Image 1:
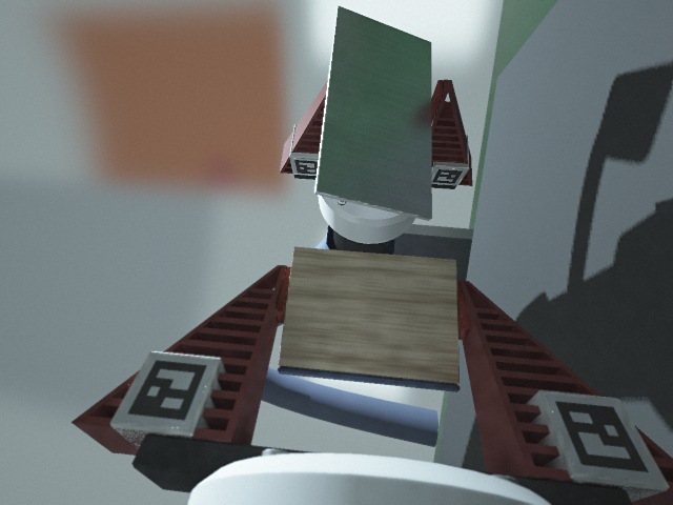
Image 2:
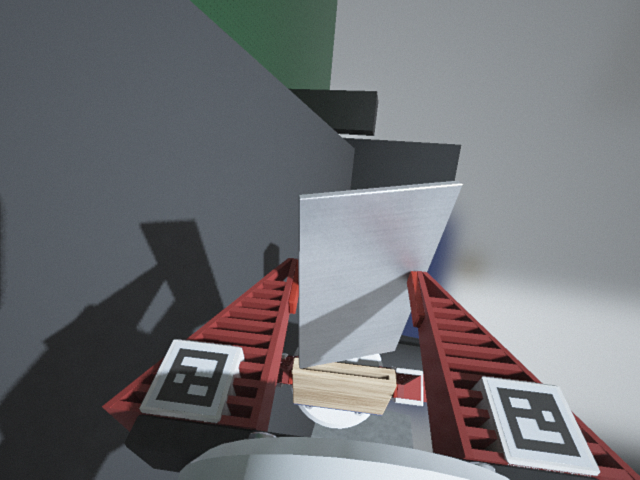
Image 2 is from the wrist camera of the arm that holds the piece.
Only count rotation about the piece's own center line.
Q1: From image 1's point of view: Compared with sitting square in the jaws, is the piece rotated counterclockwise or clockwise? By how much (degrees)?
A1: Clockwise, 18°
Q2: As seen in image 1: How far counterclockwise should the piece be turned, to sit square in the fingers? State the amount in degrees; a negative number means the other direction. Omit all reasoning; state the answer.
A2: 18
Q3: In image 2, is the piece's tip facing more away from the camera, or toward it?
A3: Away
